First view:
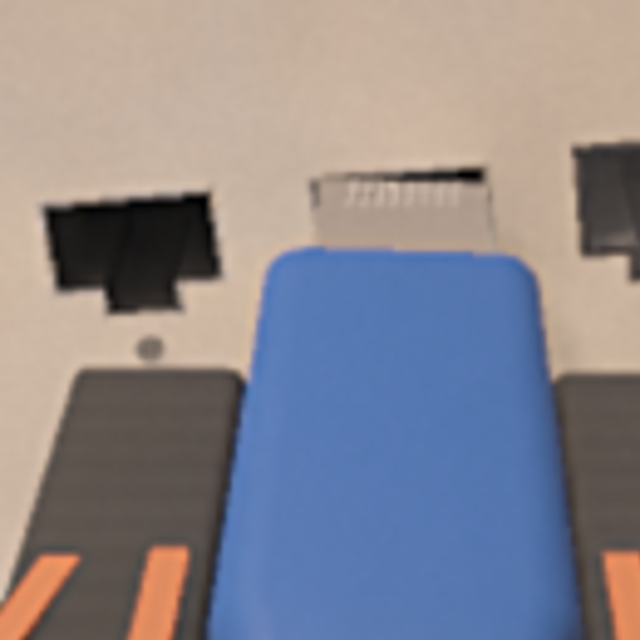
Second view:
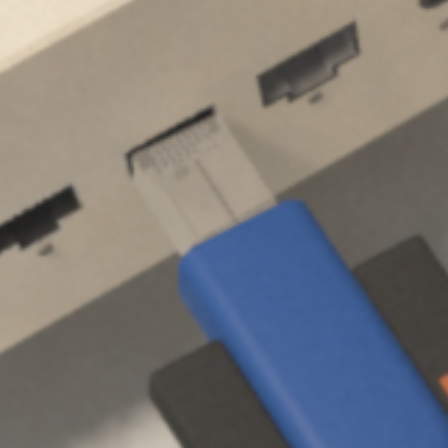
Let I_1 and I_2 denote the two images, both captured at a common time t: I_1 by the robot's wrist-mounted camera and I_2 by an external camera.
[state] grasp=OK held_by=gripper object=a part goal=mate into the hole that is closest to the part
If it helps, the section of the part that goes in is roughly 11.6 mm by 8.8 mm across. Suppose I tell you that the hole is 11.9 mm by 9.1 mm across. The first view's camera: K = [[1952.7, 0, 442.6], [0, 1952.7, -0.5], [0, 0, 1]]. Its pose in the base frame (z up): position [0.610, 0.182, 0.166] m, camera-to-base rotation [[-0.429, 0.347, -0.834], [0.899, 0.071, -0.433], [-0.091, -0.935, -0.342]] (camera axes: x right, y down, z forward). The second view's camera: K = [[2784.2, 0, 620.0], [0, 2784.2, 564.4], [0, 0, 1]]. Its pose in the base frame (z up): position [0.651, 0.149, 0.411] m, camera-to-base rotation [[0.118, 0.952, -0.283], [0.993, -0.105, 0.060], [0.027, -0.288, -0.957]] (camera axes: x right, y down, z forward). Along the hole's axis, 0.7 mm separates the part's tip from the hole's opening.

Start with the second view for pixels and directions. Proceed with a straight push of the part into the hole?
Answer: No. Turn the part 8° counterclockwise, as seen from its rear end. Then push it straight in.
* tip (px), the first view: [401, 222]
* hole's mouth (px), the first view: [402, 218]
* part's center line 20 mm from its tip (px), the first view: [399, 372]
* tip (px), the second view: [174, 146]
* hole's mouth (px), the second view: [172, 141]
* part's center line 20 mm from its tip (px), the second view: [260, 277]
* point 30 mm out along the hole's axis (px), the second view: [302, 339]
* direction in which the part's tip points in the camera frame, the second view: [-0.54, -0.81, 0.23]
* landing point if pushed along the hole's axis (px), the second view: [171, 142]
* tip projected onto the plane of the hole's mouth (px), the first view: [401, 218]
